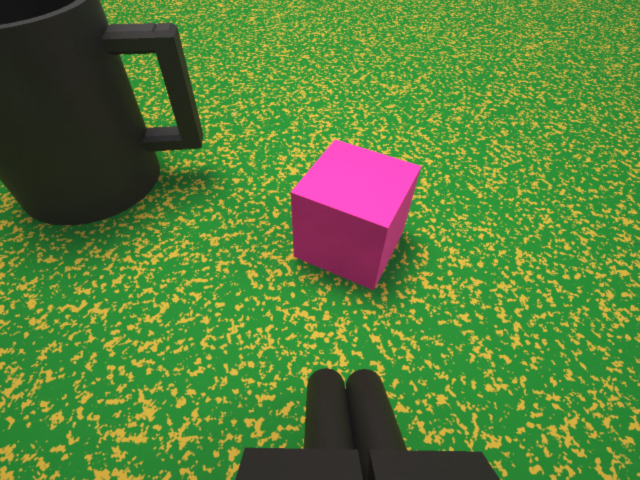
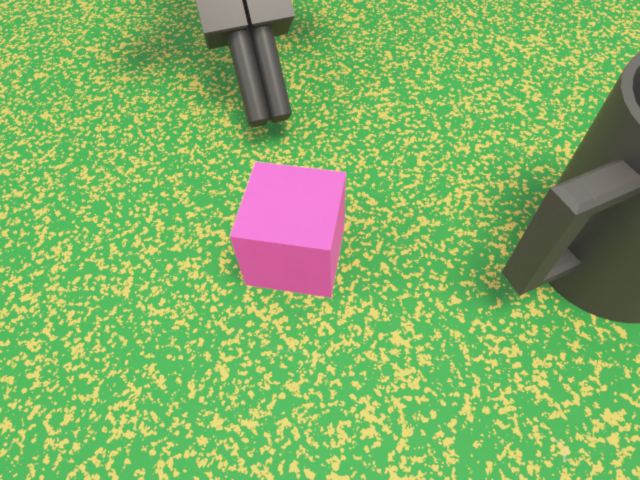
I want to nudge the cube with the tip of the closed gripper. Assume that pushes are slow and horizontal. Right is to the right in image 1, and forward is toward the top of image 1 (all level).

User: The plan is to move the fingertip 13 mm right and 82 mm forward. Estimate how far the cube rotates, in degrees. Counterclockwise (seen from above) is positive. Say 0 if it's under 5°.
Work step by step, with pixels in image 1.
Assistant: The push goes from (344, 399) to (363, 216).
In image 1, it goes mostly up.
The center of mass is at (354, 213). Projected to the push's height, it's at (352, 223).
The push's line passes right of the center of mass.
Pushing up, right of the center of mass, turns it counterclockwise.
Answer: 37

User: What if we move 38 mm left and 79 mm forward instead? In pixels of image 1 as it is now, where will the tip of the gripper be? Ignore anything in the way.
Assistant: (253, 219)
